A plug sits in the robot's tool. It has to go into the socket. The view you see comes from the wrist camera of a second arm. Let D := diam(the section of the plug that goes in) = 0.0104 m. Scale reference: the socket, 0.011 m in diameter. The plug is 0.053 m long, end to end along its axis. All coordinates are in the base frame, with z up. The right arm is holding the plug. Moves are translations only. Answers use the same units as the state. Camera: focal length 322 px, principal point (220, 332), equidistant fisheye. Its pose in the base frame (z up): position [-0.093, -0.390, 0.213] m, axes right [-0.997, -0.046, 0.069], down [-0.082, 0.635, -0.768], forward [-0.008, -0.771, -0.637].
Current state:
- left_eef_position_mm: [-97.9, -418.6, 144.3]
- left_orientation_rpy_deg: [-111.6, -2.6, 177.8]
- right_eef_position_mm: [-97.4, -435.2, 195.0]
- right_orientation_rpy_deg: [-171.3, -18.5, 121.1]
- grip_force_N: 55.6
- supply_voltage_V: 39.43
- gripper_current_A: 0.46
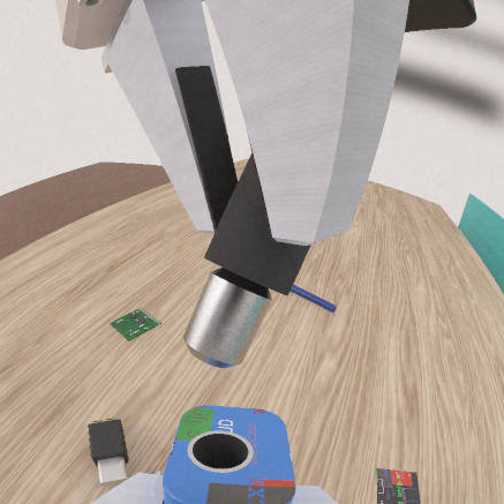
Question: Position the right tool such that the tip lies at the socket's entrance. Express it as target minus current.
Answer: [-3.4, 5.6, -19.9]

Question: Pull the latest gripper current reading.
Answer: 0.46 A
